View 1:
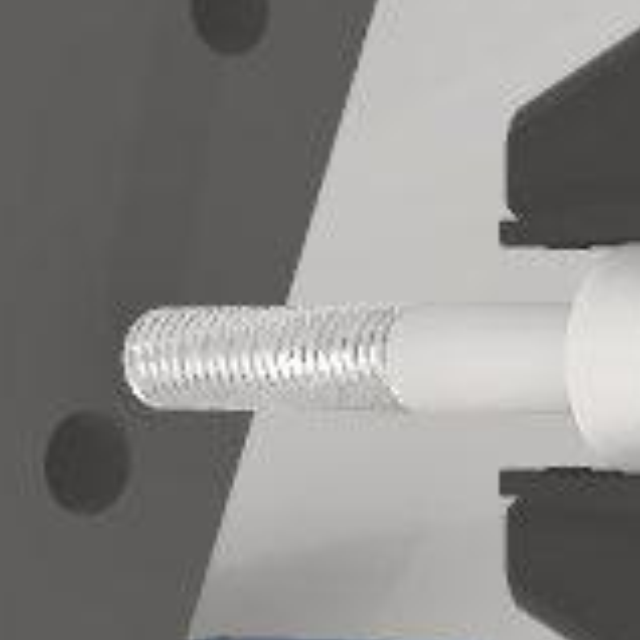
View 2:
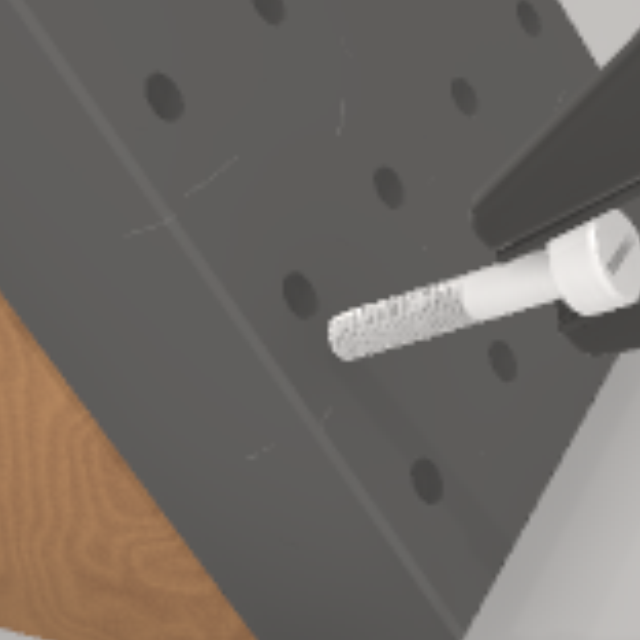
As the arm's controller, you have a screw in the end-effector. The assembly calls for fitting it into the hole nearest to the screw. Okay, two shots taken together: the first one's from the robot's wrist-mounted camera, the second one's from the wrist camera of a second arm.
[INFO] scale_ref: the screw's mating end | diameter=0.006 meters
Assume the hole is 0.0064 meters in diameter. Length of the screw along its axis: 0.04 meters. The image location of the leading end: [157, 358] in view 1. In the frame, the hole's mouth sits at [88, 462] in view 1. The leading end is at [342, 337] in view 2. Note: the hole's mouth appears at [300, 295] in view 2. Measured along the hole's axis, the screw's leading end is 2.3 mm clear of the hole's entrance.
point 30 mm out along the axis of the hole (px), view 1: [459, 514]
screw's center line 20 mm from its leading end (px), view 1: [416, 358]
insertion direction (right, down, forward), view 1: [-0.72, -0.06, 0.69]
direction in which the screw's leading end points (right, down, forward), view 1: [-0.76, 0.00, 0.65]
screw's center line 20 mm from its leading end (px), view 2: [473, 297]
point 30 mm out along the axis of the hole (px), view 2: [493, 207]
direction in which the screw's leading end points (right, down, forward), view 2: [-0.75, 0.21, 0.63]
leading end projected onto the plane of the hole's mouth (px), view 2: [328, 343]
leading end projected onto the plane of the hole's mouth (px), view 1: [132, 355]
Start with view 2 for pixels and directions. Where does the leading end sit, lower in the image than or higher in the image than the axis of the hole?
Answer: lower
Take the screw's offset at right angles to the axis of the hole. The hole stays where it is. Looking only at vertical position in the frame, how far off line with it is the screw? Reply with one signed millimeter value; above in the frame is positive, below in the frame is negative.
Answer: -6.8 mm
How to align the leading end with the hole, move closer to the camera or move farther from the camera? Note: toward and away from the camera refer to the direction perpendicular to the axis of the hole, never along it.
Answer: closer
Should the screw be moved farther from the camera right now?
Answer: No
